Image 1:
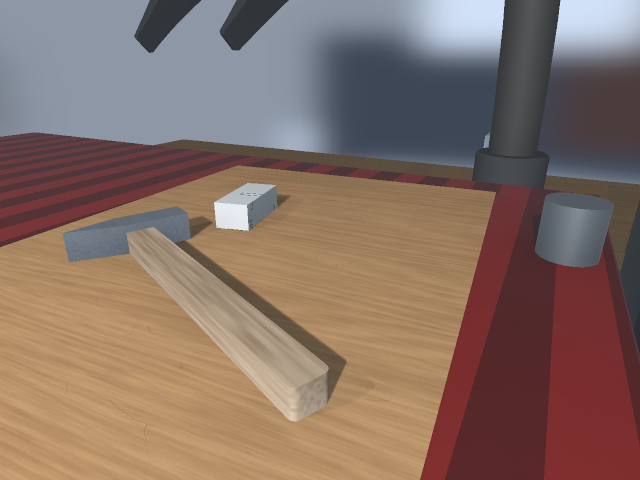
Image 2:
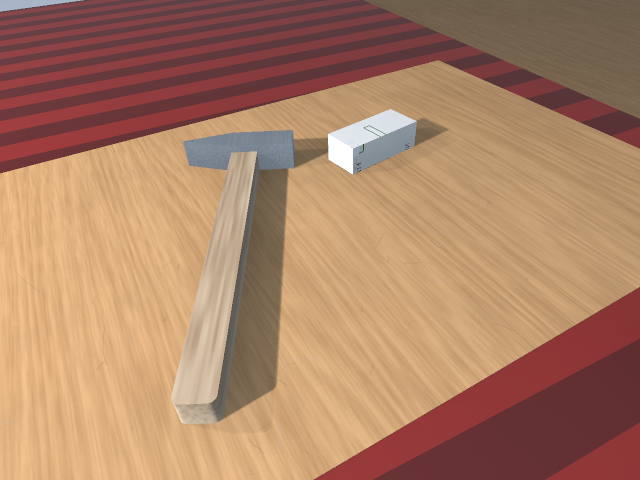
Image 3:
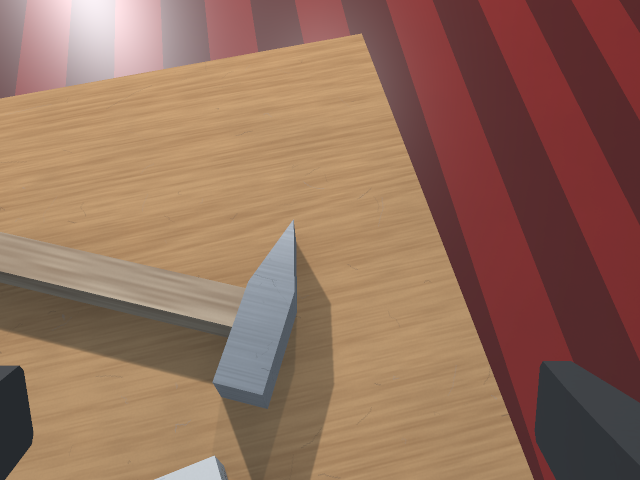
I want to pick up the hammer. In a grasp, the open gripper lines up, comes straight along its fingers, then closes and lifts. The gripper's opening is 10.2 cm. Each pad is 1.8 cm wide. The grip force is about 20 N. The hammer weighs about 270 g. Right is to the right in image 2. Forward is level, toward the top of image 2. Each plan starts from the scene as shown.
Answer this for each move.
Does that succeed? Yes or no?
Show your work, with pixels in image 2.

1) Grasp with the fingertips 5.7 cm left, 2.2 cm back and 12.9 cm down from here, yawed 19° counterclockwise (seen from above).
Open fingertips: (230, 116) and (292, 164)
Their height above the table: 1.2 cm
Way in: clear.
The fingers overlap it by 2.0 cm from their tips.
Width at the pads: 2.7 cm
Once gripped, the pads press on it head-on.
Weight: about 270 g
Center of mass: (248, 161)
The pads can hold that.
Answer: Yes

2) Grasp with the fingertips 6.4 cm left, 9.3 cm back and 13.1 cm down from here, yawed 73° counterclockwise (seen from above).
Open fingertips: (164, 191) and (312, 189)
Their height above the table: 1.1 cm
Way in: clear.
The fingers overlap it by 1.6 cm from their tips.
Width at the pads: 1.9 cm
Once gripped, the pads press on it head-on.
Weight: about 270 g
Center of mass: (248, 161)
The pads can hold that.
Answer: Yes

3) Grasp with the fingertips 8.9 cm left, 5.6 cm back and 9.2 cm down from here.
Open fingertips: (195, 87) and (208, 149)
Their height above the table: 5.0 cm
Way in: clear.
Between the pads: nothing. They close 3.1 cm to the side of it.
Answer: No

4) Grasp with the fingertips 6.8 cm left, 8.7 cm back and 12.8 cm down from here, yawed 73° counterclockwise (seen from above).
Open fingertips: (161, 183) and (307, 181)
Their height above the table: 1.4 cm
Way in: clear.
The fingers overlap it by 1.2 cm from their tips.
Width at the pads: 1.8 cm
Once gripped, the pads press on it head-on.
Weight: about 270 g
Center of mass: (248, 161)
The pads can hold that.
Answer: Yes

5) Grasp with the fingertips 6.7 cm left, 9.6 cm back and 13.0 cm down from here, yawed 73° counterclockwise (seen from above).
Open fingertips: (160, 193) and (308, 191)
Their height above the table: 1.2 cm
Way in: clear.
The fingers overlap it by 1.5 cm from their tips.
Width at the pads: 1.8 cm
Once gripped, the pads press on it head-on.
Weight: about 270 g
Center of mass: (248, 161)
The pads can hold that.
Answer: Yes
